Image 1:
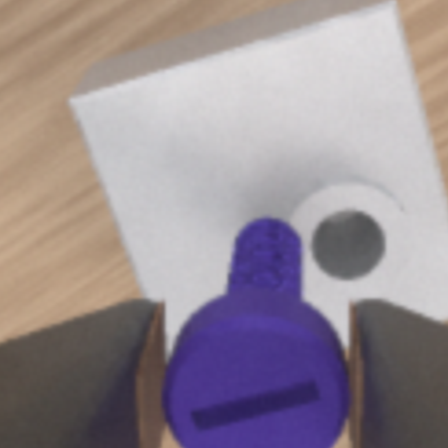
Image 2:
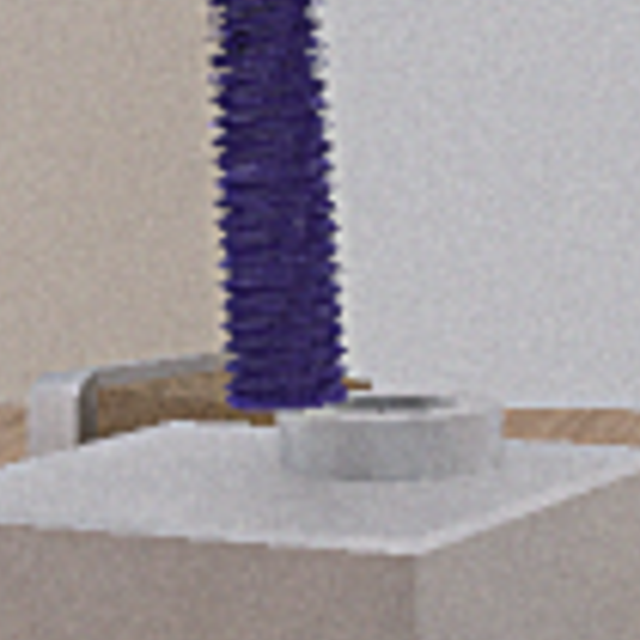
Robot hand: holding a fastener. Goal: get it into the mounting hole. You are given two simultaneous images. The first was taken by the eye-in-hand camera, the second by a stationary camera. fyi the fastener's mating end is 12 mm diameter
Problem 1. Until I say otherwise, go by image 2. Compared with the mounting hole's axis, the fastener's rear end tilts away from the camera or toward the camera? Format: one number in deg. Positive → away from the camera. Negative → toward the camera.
-2

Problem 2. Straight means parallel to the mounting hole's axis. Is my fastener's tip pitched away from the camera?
Yes.

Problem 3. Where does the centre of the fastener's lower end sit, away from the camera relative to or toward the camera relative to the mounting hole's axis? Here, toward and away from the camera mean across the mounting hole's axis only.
toward

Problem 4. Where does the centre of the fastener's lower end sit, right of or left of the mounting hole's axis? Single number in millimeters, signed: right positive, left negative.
-9.7

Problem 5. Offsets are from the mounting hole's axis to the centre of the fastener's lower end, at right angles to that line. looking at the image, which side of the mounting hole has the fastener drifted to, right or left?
left

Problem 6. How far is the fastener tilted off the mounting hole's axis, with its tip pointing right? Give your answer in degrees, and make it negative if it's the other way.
+2

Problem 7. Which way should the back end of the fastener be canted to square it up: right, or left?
It should be canted right.
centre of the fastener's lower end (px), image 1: (268, 249)
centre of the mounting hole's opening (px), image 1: (348, 245)
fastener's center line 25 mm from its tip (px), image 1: (263, 306)
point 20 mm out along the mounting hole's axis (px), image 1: (359, 288)
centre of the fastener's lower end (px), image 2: (287, 401)
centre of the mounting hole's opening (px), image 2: (389, 403)
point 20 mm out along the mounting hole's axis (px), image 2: (383, 196)
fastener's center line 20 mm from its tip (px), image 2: (275, 188)
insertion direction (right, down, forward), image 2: [0.03, 1.00, -0.04]
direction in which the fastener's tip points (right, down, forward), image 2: [0.06, 1.00, -0.01]
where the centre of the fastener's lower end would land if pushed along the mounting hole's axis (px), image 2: (288, 419)
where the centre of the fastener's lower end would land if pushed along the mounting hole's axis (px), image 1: (268, 245)

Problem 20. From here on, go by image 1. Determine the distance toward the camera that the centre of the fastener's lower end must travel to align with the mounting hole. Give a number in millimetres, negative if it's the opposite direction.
-2.1
